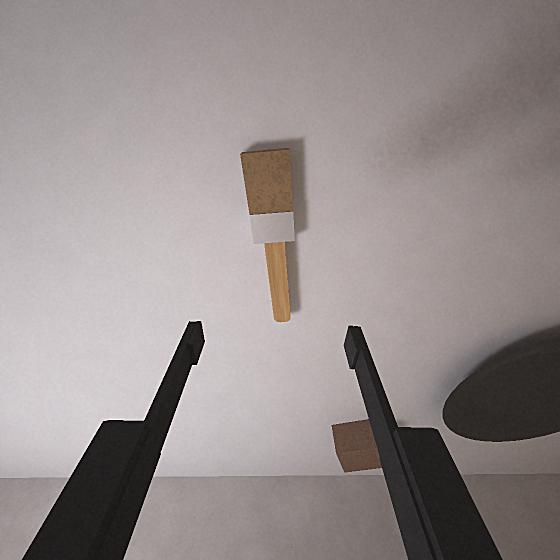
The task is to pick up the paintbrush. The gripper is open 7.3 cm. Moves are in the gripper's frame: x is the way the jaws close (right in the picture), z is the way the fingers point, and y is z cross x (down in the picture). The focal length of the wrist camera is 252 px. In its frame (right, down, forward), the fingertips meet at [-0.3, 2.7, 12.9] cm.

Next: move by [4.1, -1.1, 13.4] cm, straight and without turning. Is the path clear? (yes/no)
no

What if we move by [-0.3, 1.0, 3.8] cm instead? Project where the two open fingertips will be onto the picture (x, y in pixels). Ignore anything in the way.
[216, 300] and [327, 303]

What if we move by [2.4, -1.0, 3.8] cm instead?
[256, 276] and [374, 280]

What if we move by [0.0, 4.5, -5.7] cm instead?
[182, 506] and [355, 510]

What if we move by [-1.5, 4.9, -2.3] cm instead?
[177, 426] and [312, 429]
